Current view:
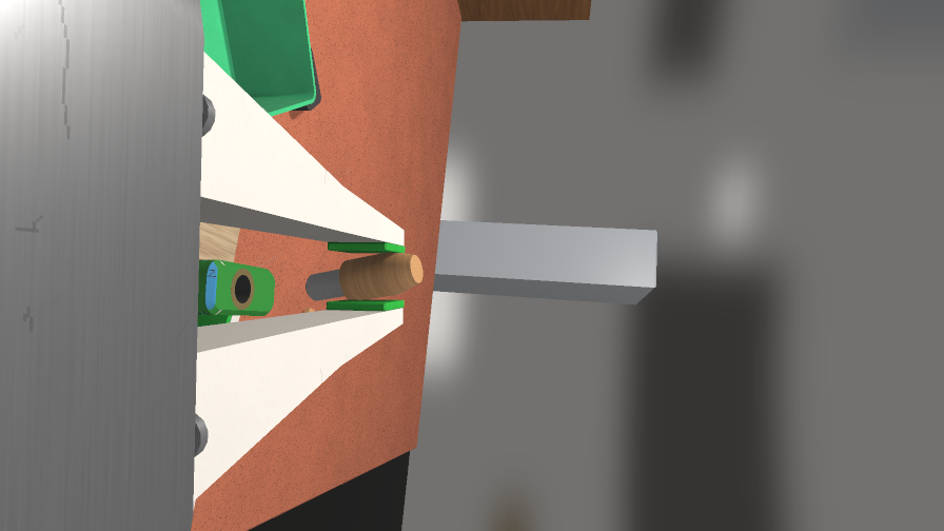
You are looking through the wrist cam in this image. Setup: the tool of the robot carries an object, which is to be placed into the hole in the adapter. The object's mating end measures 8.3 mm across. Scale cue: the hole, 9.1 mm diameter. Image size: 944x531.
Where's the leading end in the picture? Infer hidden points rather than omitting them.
(311, 288)

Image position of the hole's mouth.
(242, 289)

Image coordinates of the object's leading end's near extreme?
(305, 288)

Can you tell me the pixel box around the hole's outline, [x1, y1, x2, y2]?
[234, 274, 250, 303]

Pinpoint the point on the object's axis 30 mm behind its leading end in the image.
(399, 272)

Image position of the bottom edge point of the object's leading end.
(312, 297)

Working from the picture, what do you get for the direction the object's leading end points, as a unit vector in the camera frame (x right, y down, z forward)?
[-0.93, 0.17, 0.31]

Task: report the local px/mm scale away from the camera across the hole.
1.8

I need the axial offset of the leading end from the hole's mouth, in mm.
24.0 mm

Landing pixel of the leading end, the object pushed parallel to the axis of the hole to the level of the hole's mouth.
(238, 287)

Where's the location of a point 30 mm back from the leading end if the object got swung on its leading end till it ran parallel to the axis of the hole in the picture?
(406, 289)

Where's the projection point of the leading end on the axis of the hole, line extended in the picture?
(314, 290)

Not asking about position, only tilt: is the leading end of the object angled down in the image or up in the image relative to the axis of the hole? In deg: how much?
Down, 9.6 degrees

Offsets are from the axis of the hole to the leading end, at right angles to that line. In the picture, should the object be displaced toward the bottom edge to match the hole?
Yes

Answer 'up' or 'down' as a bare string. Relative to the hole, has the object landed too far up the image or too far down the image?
up

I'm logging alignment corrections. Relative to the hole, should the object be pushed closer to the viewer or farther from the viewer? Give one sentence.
It should be pushed farther from the viewer.

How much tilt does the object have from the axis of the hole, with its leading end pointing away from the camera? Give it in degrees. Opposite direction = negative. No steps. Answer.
+10.7

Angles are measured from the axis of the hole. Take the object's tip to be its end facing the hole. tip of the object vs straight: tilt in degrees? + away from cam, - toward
+10.7°

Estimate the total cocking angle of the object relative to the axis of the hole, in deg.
14.4 degrees
